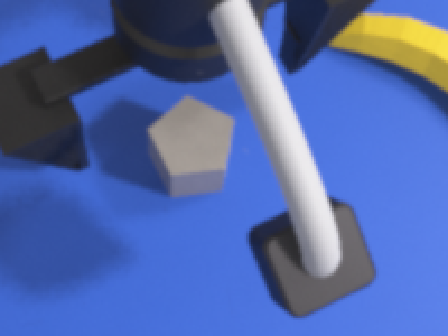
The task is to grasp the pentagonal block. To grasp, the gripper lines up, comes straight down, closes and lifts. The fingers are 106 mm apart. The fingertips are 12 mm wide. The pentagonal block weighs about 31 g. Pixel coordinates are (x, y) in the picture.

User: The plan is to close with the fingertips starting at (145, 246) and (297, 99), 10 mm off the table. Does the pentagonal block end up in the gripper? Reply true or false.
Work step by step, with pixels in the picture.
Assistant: Way in: clear.
The fingers overlap it by 22 mm from their tips.
They meet a corner or a slope.
That's too steep for friction to hold.
Answer: false
